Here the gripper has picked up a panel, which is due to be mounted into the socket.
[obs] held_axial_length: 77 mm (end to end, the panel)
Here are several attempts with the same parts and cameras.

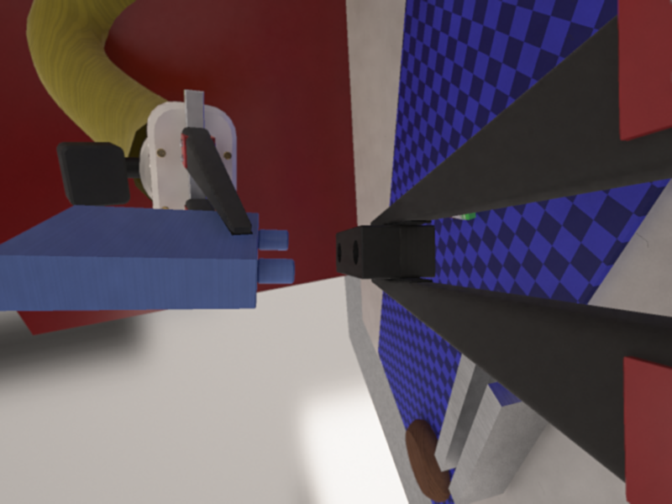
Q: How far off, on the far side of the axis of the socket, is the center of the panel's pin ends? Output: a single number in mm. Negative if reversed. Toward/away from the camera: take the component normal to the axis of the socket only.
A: -2.6
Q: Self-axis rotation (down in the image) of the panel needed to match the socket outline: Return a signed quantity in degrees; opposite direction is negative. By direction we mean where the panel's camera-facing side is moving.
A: -21

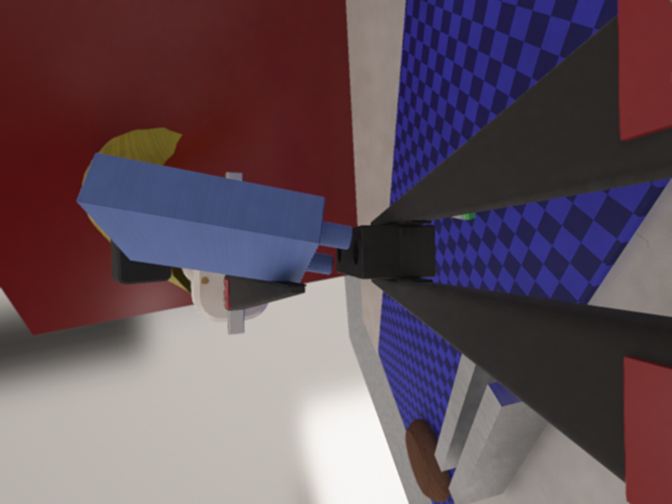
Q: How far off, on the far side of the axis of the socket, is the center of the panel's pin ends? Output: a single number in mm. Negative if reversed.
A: 0.0
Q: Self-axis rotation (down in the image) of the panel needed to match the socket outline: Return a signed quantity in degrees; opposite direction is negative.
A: +20

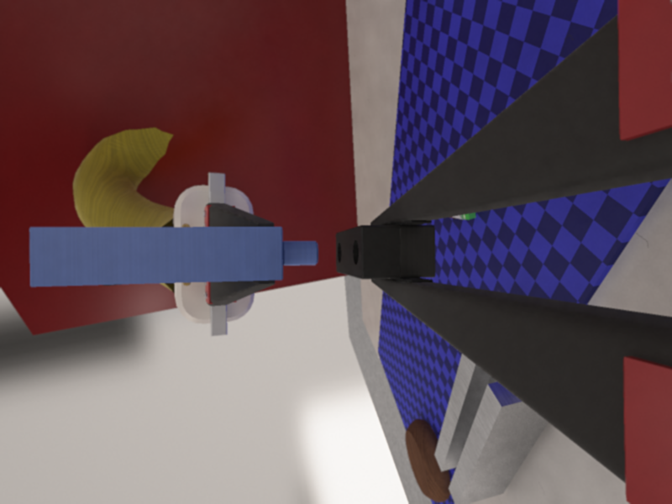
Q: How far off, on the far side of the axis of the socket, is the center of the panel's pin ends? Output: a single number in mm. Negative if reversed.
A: 0.0
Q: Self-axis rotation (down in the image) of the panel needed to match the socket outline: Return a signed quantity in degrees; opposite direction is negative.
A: 0

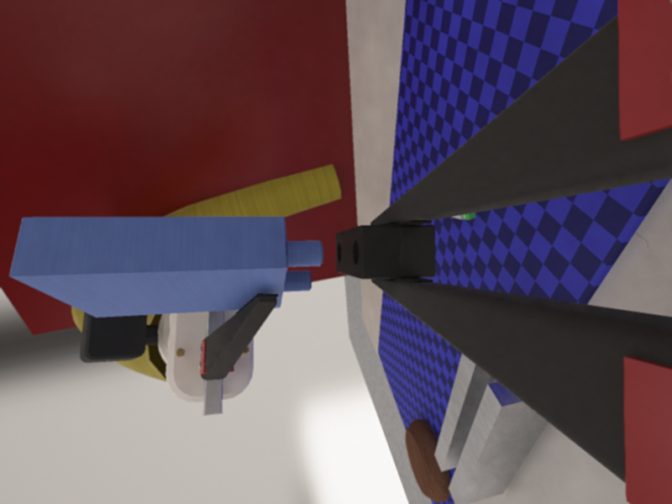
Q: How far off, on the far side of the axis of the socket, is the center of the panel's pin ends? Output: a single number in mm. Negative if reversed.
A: -6.3
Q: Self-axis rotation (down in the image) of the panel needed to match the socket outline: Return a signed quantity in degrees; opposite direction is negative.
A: +21

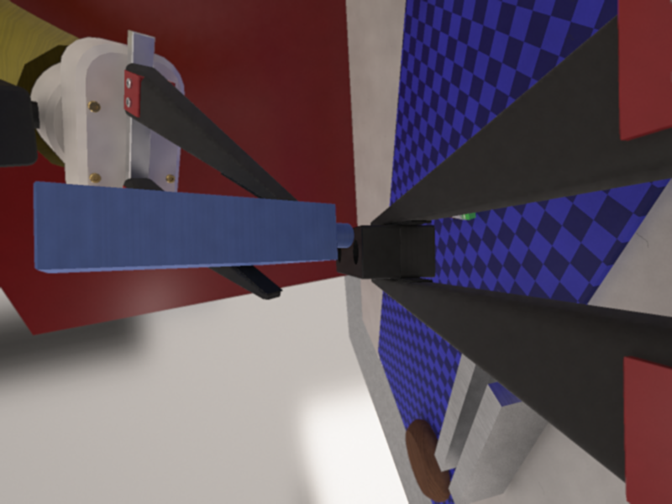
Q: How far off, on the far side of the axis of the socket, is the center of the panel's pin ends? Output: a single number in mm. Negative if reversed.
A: -4.9
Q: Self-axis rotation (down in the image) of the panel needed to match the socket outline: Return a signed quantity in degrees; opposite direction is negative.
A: +3

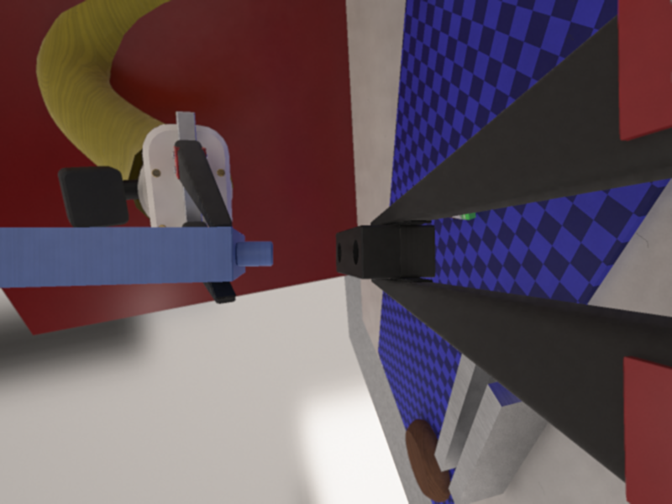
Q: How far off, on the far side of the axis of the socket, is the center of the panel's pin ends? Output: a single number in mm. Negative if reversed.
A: 0.0
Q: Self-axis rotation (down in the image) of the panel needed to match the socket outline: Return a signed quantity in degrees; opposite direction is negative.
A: 0

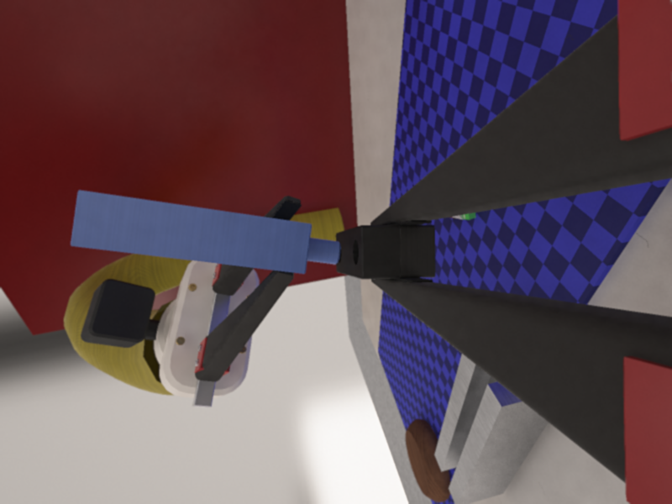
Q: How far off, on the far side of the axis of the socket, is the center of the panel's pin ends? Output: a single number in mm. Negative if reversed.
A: +4.6
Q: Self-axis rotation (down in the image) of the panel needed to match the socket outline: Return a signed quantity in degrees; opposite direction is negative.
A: -1

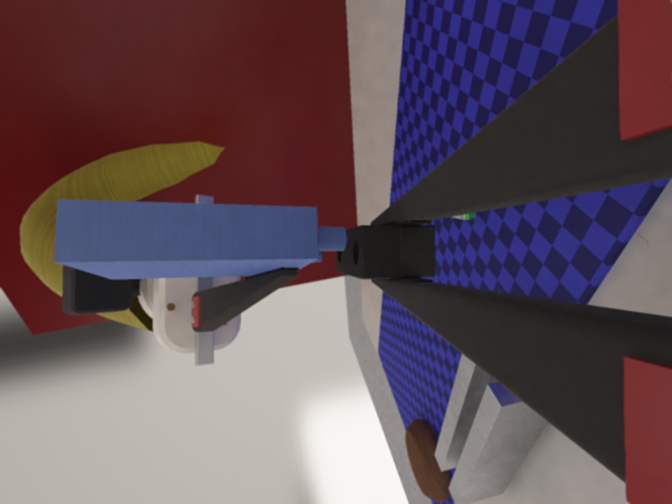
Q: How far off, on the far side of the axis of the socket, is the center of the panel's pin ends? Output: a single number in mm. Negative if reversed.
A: +0.1
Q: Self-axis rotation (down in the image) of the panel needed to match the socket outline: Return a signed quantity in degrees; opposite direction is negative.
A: +9
